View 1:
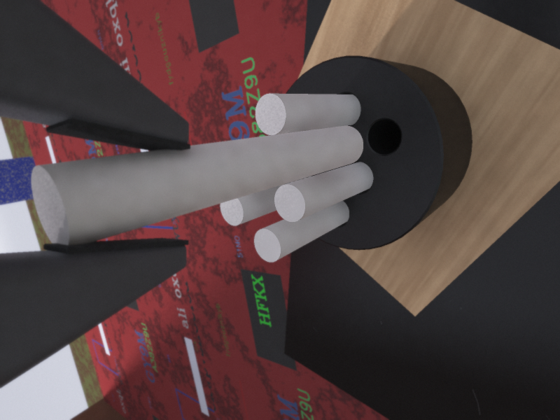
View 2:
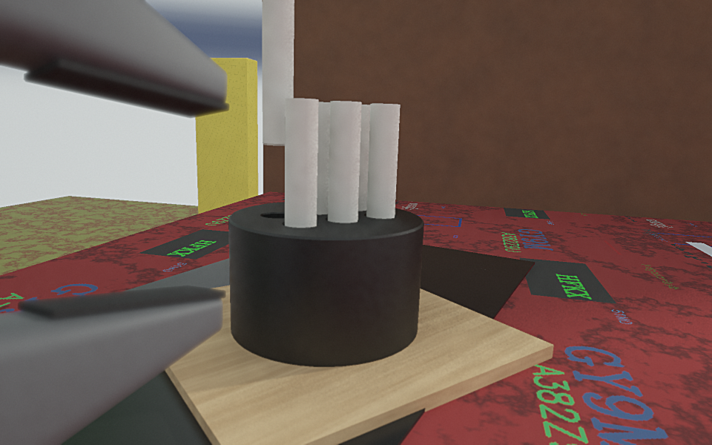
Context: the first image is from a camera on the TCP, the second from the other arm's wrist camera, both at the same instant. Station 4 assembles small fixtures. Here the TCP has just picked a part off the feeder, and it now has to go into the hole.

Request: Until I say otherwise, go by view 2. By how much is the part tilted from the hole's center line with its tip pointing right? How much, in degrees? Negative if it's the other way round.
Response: 0

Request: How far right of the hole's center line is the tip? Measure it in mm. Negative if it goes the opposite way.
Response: 0

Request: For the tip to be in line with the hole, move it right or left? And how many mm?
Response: 0 mm

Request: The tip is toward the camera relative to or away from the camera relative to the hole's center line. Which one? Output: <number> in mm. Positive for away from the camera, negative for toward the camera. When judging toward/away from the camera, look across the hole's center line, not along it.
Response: 0
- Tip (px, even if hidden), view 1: (346, 145)
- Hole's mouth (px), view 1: (383, 137)
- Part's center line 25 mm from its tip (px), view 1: (313, 152)
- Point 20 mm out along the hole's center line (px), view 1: (365, 141)
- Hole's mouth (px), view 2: (277, 215)
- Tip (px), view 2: (277, 145)
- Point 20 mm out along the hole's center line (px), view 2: (277, 178)
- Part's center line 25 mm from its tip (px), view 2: (277, 96)
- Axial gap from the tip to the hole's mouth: 38 mm
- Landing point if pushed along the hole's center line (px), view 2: (277, 215)
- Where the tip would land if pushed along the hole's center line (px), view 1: (383, 137)
